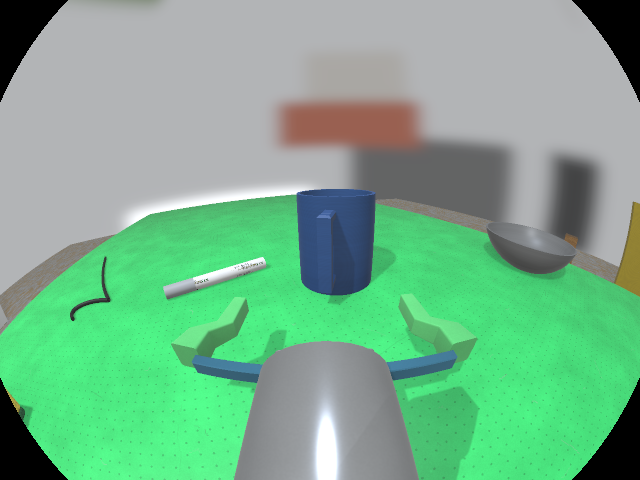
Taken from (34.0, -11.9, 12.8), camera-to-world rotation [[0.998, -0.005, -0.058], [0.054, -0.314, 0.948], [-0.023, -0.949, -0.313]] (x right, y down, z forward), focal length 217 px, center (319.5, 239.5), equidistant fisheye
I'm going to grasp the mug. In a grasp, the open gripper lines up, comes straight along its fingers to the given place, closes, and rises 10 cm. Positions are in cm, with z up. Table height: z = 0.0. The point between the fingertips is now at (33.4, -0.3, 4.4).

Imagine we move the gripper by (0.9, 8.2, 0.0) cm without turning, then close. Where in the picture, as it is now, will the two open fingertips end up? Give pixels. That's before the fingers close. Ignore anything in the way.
(284, 257) and (385, 255)

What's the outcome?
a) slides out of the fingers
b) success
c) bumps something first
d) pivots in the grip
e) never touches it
b

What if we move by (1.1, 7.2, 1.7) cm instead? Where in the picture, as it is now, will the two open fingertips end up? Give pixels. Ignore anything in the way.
(282, 245) and (391, 243)

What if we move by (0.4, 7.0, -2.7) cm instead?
(279, 287) and (381, 285)

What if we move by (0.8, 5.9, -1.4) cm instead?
(279, 281) and (388, 278)

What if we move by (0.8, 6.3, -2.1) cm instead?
(281, 285) and (387, 282)
